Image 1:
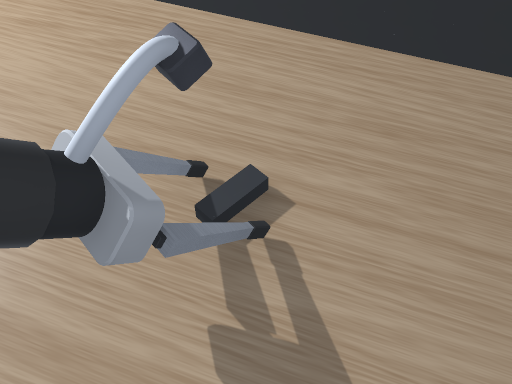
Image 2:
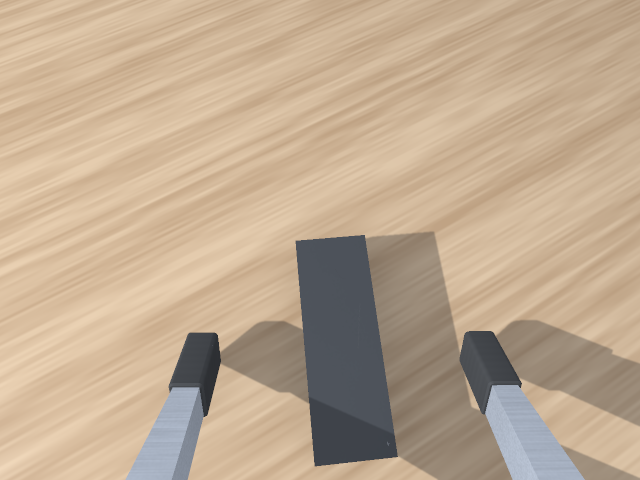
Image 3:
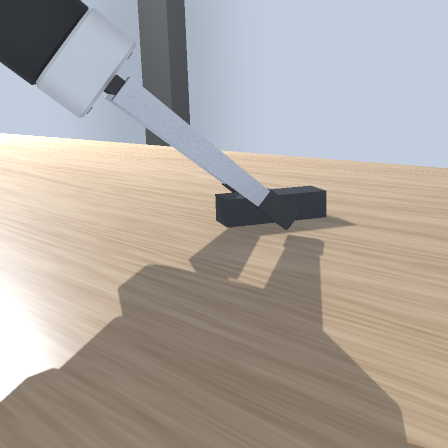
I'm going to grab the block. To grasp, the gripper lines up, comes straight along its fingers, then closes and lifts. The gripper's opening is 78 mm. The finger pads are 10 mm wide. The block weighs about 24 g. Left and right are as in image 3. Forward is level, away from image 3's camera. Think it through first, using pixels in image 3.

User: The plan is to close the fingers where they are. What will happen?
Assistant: Open fingertips: [254, 196] and [288, 218]
Their height above the table: 8 mm
Way in: clear.
The fingers overlap it by 20 mm from their tips.
Width at the pads: 24 mm
Once gripped, the pads press on it head-on.
Weight: about 24 g
Center of mass: [270, 205]
The pads can hold that.
Answer: It's held firmly, and lifts cleanly.
